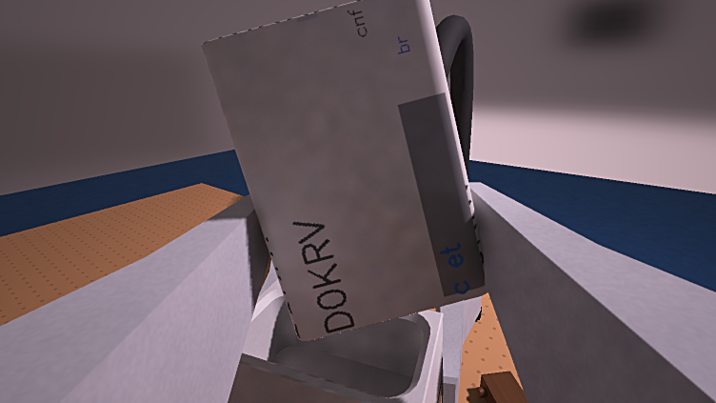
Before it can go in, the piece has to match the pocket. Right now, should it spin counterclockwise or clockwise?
clockwise
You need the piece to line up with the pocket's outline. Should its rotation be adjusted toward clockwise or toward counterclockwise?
It should be adjusted toward clockwise.
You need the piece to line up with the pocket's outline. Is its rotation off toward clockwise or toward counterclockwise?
It's off toward counterclockwise.
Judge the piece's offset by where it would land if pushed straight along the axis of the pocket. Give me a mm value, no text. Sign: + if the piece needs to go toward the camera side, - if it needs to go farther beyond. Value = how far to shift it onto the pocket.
-7.2
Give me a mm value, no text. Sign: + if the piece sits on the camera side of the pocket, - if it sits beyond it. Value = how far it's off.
7.2
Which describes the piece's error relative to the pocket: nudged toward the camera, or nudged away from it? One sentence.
It's nudged toward the camera.
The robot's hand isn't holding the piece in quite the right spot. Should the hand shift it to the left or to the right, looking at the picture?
It should shift it to the left.
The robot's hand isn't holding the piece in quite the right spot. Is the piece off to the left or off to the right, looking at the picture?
It's off to the right.
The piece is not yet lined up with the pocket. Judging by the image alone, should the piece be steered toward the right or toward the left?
Toward the left
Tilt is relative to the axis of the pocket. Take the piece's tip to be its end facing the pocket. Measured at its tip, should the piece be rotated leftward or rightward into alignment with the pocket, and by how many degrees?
Leftward, 12°
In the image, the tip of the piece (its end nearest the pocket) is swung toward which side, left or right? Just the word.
right
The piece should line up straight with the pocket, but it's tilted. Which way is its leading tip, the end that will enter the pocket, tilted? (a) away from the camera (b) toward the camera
b
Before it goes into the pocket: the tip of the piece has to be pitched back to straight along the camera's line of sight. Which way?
Away from the lens
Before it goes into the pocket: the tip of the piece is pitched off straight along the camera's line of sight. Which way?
Toward the lens
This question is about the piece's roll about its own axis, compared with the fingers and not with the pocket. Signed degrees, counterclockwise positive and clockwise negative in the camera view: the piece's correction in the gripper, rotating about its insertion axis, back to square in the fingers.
-2°
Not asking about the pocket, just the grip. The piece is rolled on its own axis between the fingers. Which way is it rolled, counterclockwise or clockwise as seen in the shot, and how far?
Counterclockwise, 2°
